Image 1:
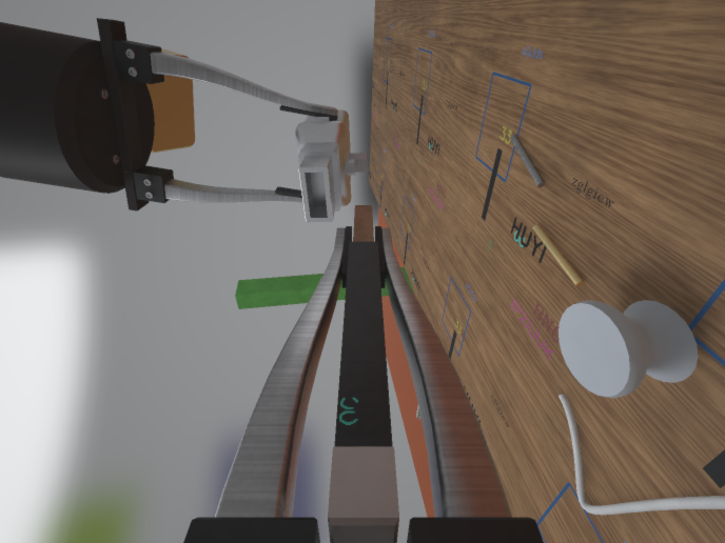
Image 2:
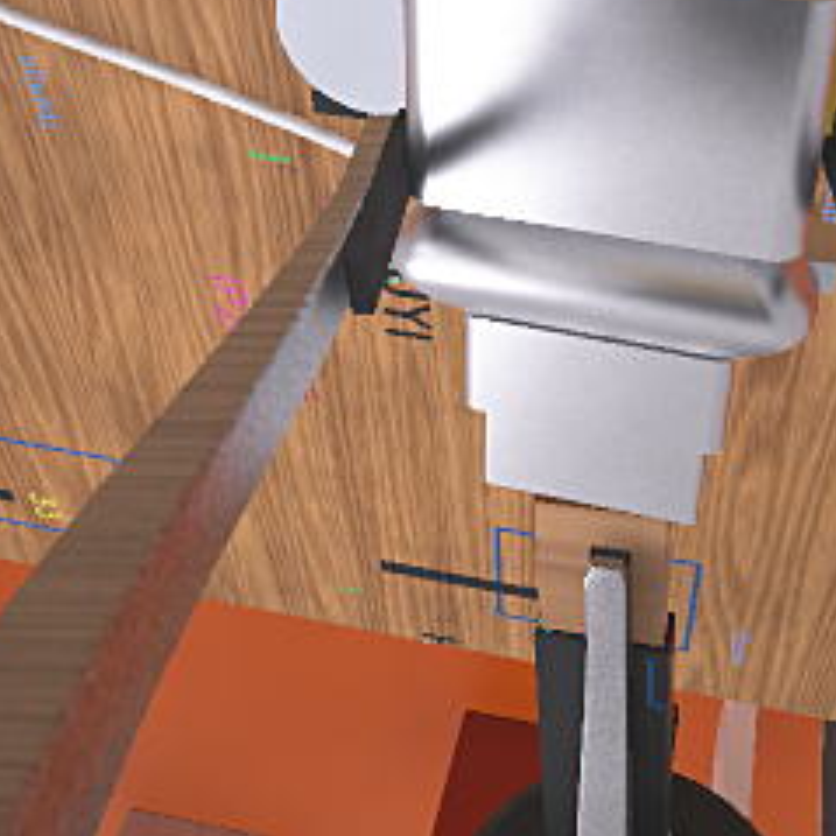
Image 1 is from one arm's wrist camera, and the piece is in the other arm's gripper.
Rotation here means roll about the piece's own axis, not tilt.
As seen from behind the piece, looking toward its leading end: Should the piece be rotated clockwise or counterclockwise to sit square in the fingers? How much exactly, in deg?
Counterclockwise, 12°

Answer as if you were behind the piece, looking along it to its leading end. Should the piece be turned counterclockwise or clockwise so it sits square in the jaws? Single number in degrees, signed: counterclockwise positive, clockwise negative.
12

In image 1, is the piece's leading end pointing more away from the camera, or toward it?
Toward

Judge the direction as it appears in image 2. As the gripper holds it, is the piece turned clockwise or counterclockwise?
Clockwise

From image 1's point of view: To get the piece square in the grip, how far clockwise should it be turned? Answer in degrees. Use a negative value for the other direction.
12

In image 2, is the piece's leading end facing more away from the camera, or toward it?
Away
